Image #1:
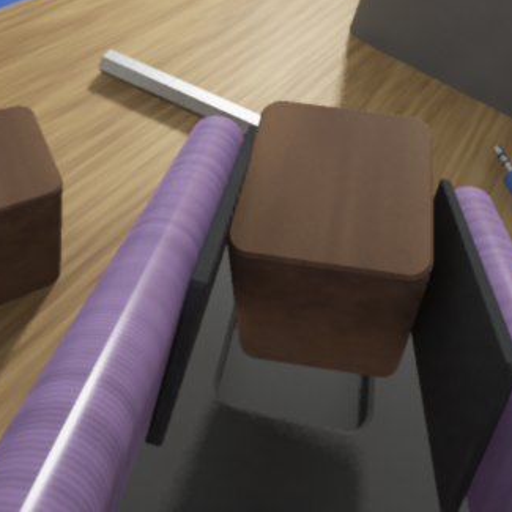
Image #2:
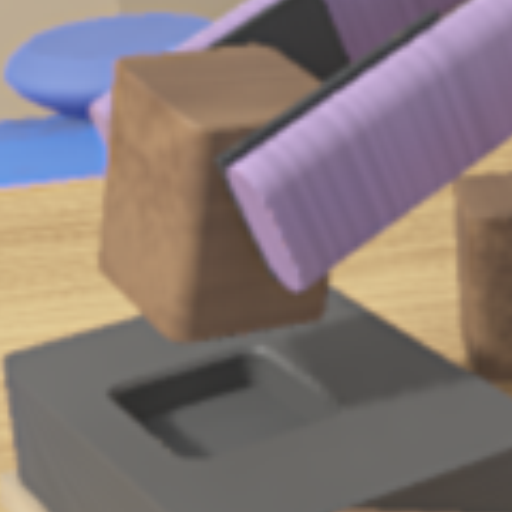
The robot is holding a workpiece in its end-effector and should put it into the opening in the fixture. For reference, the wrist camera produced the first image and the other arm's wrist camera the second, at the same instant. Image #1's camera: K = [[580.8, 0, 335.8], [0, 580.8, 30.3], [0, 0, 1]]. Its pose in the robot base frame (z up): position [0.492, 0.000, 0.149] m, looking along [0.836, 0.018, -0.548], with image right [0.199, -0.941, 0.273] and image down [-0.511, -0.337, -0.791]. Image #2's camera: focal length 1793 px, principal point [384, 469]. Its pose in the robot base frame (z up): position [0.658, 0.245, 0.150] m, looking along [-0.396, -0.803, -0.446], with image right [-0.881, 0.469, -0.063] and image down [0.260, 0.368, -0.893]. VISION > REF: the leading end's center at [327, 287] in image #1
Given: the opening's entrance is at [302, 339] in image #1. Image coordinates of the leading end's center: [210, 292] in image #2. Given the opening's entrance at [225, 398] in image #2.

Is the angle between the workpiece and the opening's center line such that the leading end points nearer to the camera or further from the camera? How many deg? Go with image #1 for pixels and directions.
further, 8.2 degrees
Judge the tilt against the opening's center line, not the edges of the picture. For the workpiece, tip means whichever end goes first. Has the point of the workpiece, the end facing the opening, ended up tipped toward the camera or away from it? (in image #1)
Away from it
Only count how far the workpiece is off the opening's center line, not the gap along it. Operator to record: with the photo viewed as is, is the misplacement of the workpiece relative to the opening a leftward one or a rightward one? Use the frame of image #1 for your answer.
Rightward
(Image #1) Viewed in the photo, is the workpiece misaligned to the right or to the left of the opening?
Right
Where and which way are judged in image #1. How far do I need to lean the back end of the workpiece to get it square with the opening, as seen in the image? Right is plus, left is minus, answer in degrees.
6.0°
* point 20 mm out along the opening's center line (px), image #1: [319, 285]
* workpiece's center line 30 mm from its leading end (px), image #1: [336, 198]
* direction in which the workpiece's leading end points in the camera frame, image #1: [-0.06, 0.76, 0.65]
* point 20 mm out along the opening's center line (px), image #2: [217, 290]
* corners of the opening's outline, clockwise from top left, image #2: [105, 389], [256, 343], [347, 408], [189, 461]
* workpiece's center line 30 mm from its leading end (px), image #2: [230, 119]
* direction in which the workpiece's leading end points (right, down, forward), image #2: [-0.15, 0.83, 0.53]
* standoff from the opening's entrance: 19.1 mm
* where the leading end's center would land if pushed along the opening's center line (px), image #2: [218, 395]
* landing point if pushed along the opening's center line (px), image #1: [310, 338]
